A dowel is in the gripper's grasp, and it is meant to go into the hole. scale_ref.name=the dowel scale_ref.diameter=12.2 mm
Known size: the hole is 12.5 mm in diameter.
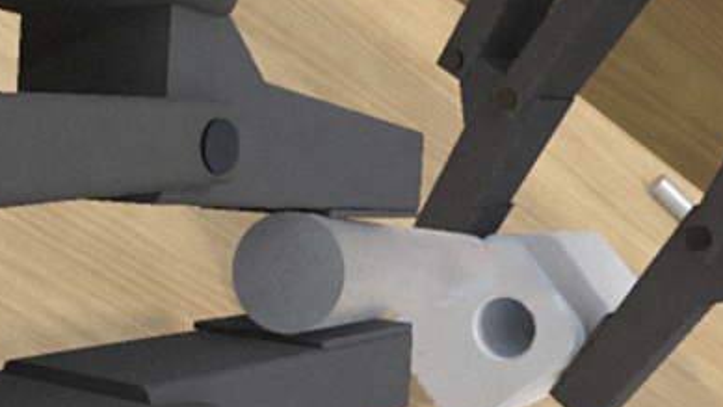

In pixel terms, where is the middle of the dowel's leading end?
(463, 268)

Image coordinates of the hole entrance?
(504, 327)

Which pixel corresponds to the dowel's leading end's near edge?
(496, 261)

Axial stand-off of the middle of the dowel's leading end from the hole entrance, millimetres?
25.5 mm

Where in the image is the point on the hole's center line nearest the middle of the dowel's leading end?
(454, 341)

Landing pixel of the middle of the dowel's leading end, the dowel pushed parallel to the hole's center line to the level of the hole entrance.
(512, 263)

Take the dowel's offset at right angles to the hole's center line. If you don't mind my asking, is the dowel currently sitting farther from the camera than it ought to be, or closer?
closer

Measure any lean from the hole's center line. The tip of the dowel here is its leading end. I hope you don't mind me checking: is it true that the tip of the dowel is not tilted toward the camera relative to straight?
Yes

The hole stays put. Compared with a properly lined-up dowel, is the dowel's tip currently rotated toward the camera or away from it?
The tip is rotated 11° away from the camera.

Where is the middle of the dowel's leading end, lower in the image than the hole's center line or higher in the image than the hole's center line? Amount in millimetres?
higher, 12.6 mm

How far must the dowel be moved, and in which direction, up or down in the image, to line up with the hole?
12.6 mm down
